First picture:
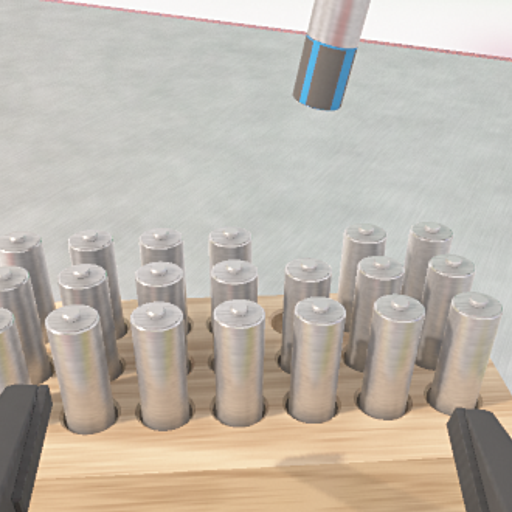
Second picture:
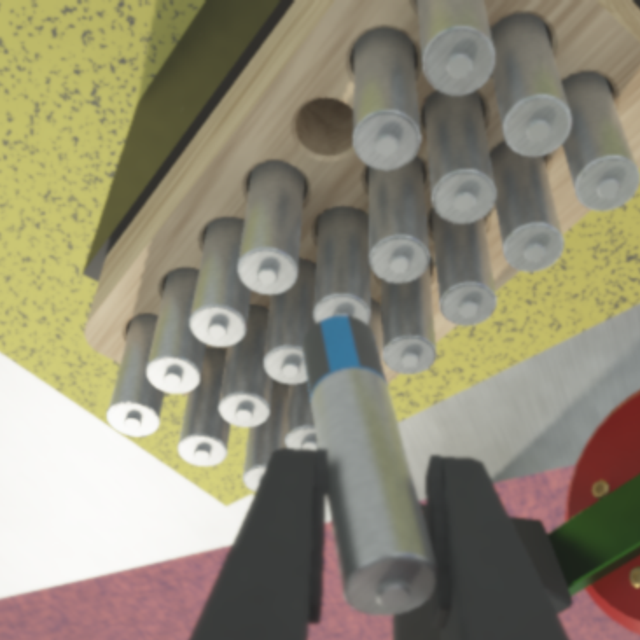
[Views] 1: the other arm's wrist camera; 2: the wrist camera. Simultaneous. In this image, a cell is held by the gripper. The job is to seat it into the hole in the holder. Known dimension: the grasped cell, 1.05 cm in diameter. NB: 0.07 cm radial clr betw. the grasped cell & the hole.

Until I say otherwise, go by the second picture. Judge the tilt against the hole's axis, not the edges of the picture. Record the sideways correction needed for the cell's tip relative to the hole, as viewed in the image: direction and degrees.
Right, 8°
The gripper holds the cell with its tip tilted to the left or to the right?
The tip is tilted to the left.
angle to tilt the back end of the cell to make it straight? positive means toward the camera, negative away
-7°
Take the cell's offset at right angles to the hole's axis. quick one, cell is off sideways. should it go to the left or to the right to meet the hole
to the left
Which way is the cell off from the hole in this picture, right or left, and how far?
Right, 3.0 mm
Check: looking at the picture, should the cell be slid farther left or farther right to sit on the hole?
Farther left
